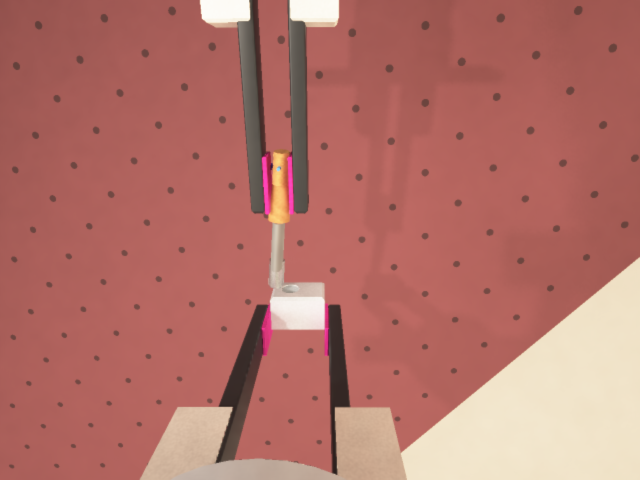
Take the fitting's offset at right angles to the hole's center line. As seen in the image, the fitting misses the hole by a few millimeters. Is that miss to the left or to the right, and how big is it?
To the left, 6.4 mm
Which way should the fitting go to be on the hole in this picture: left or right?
right
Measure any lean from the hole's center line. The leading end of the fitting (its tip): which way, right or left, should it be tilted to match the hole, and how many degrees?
Right, 5°
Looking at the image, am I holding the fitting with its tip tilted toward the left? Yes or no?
Yes
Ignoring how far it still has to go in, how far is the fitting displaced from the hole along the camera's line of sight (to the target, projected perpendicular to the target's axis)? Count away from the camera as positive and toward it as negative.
-3.2 mm
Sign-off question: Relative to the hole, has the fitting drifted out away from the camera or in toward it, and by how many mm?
In toward the camera, 3.2 mm
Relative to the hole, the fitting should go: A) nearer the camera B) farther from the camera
B
